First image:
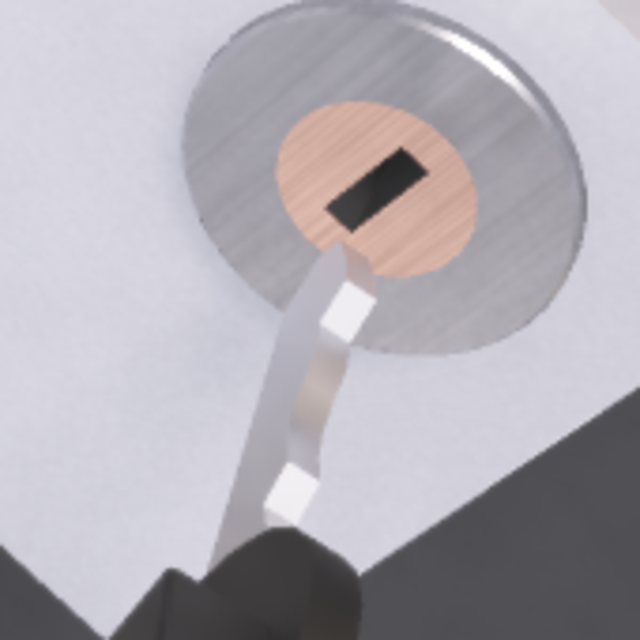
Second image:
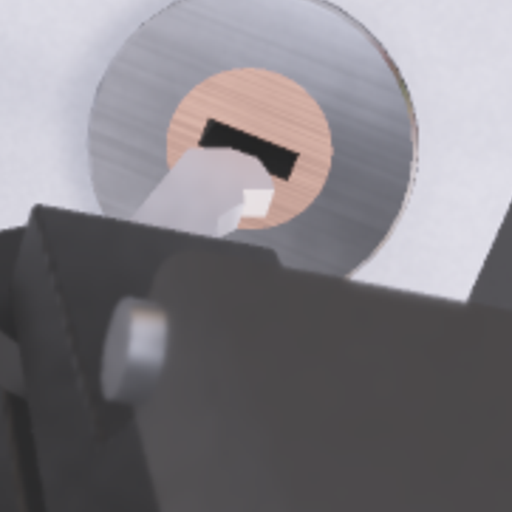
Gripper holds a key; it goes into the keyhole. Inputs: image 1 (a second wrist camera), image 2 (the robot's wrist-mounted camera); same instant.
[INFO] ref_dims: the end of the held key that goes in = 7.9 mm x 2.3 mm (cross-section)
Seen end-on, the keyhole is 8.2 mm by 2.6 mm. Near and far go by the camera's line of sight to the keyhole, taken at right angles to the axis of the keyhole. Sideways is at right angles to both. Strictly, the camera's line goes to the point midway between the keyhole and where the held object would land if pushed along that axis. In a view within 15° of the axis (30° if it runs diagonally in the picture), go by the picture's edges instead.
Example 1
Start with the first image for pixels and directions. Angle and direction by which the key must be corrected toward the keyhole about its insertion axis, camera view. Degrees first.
4° clockwise
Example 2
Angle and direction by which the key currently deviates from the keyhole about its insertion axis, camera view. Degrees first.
4° counterclockwise
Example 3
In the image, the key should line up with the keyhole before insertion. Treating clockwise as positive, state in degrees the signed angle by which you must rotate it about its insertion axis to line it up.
+4°
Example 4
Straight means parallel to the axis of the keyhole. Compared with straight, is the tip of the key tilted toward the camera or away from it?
The tip is tilted 7° toward the camera.
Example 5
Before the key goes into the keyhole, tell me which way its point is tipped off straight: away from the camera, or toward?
Toward
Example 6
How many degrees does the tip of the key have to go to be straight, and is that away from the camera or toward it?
7°, away from the camera
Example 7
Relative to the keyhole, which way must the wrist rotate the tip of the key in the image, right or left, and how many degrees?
Right, 8 degrees
